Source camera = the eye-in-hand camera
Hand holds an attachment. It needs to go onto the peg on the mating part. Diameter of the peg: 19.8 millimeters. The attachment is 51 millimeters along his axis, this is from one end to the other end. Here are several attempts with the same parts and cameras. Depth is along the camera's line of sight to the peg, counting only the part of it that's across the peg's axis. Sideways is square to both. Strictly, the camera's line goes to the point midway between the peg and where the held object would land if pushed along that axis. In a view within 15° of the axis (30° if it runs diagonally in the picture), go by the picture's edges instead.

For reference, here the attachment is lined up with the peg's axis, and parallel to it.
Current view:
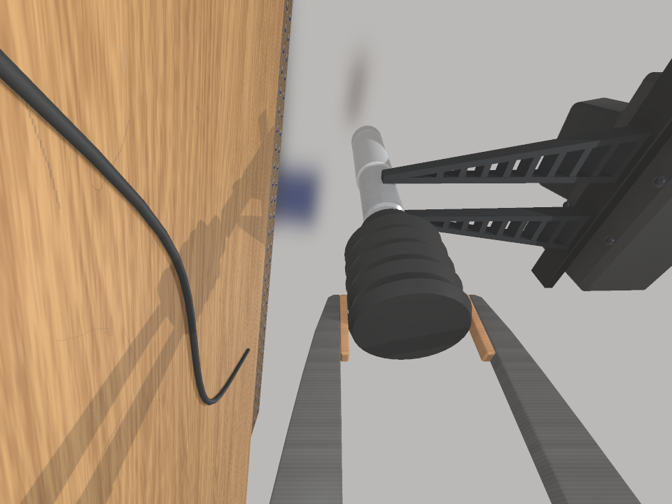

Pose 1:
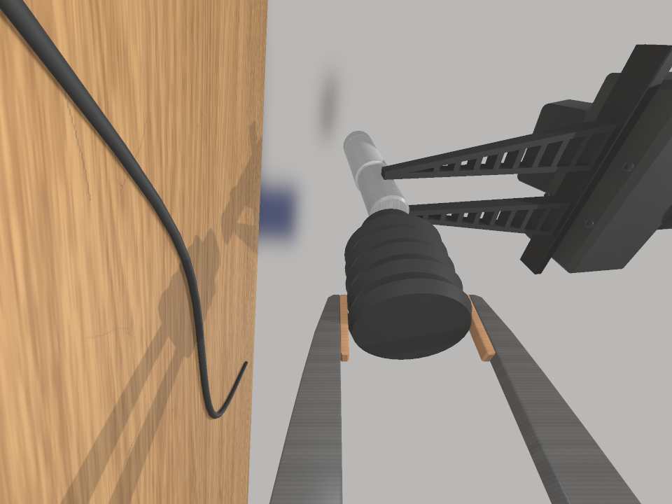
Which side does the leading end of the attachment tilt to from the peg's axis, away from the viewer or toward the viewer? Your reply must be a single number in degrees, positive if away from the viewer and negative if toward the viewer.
0
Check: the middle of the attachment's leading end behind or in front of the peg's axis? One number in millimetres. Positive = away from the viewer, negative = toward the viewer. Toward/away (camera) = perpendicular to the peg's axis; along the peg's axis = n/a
-2.1
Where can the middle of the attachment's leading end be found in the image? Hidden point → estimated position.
(387, 231)
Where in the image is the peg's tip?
(390, 214)
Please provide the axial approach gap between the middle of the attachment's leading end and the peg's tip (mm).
14.5 mm

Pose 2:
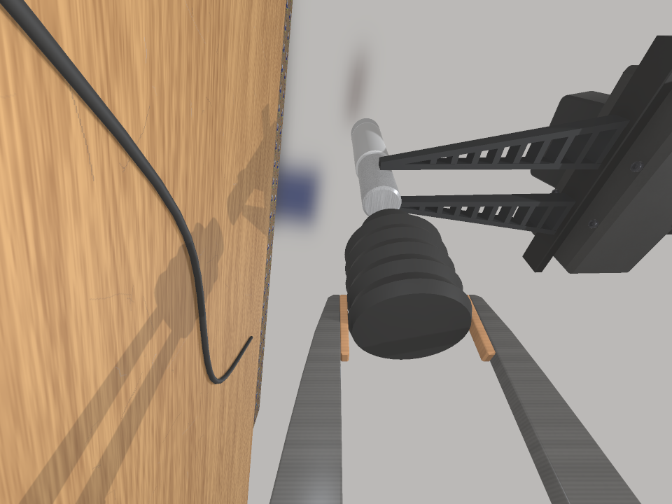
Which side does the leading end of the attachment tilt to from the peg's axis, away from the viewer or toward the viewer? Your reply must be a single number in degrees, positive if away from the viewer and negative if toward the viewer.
0
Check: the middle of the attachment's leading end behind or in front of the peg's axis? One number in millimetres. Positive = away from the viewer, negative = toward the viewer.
0.7
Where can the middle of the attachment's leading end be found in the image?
(387, 231)
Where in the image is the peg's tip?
(382, 204)
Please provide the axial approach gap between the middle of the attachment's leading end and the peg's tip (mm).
21.2 mm

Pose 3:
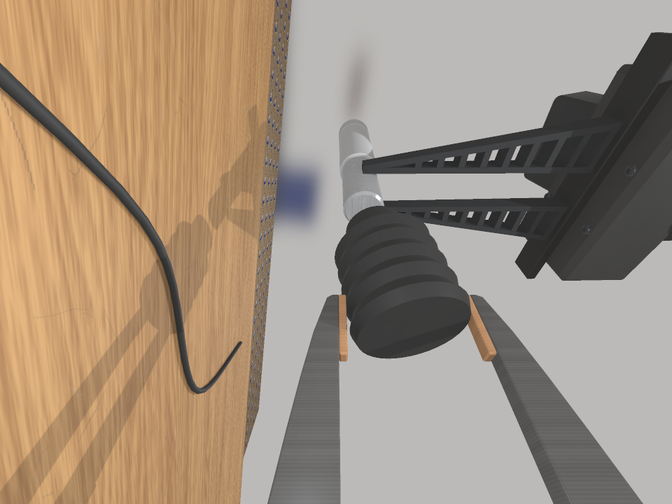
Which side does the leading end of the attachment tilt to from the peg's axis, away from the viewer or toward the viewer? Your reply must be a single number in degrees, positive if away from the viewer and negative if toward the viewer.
-5
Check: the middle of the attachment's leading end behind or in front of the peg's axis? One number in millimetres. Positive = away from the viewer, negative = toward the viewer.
0.7
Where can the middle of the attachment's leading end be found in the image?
(373, 228)
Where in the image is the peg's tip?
(363, 210)
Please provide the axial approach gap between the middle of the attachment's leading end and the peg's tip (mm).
14.2 mm

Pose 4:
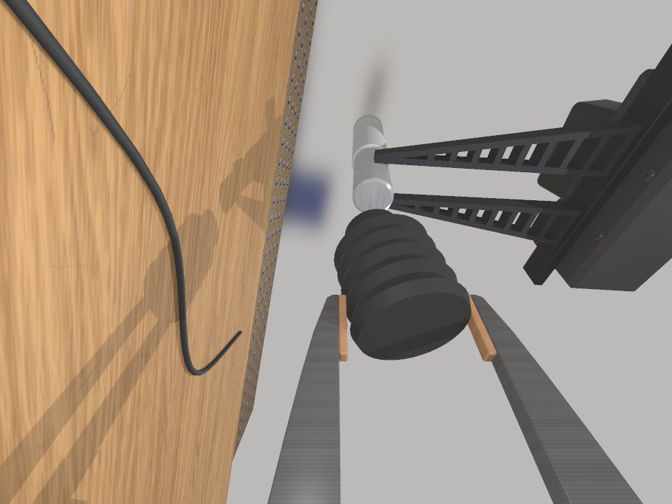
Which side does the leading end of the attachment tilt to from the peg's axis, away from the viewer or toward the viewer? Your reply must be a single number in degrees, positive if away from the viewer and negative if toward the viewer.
-3
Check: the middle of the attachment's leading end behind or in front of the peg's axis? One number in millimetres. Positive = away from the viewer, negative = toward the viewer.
6.6
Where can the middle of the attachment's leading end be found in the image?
(371, 232)
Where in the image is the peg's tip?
(373, 198)
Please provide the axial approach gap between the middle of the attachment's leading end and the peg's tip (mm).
18.1 mm

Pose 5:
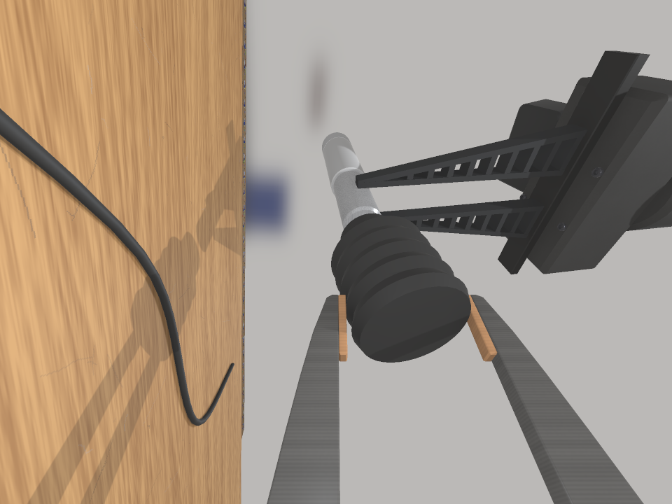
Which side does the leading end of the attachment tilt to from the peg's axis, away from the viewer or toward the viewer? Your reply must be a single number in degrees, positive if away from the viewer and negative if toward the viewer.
1
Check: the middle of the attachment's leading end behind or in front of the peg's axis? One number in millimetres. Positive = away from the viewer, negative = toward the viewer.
-2.2
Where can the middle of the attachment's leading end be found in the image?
(366, 237)
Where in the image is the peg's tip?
(363, 225)
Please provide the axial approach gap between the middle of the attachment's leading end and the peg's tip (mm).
12.3 mm

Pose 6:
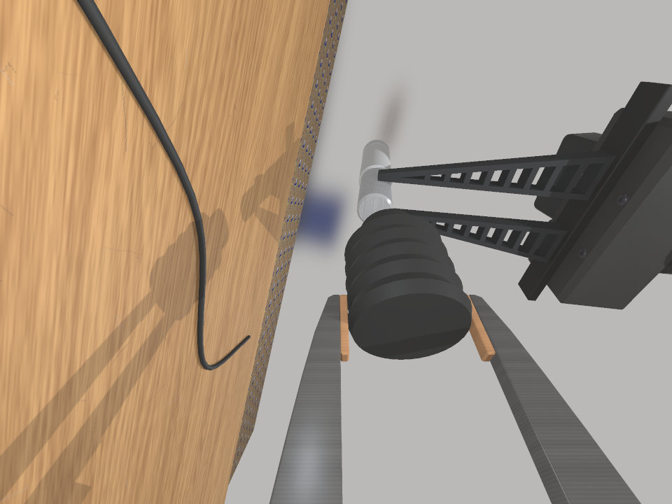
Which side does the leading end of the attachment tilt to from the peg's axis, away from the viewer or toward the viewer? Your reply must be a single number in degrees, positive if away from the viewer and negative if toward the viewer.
-6
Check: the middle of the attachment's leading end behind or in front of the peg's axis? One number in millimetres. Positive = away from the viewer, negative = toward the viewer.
-4.8
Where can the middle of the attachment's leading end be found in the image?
(387, 231)
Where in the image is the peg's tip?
(374, 210)
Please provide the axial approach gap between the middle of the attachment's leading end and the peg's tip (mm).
29.7 mm
